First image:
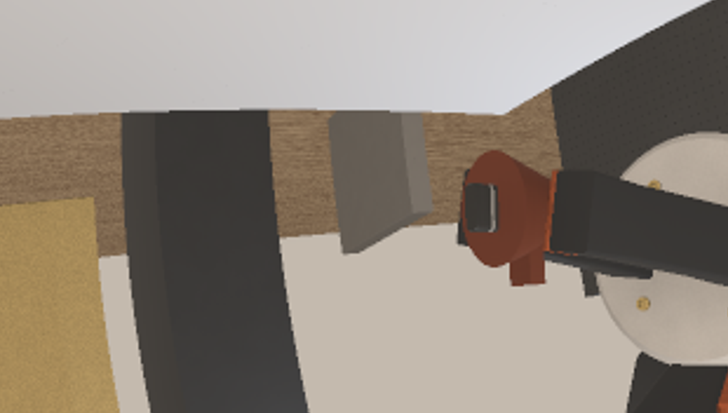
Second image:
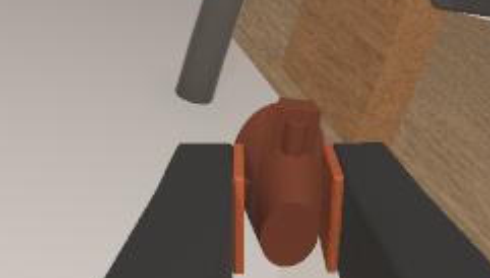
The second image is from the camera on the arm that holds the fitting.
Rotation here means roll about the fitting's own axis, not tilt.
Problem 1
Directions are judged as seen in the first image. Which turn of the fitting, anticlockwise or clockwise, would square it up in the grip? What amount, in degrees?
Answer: clockwise, 7°

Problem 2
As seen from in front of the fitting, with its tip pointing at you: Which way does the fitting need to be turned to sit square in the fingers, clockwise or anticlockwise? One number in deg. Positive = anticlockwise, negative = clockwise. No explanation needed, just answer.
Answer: -7

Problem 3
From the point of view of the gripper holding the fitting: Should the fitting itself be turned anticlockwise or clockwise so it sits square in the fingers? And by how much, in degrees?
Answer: anticlockwise, 7°
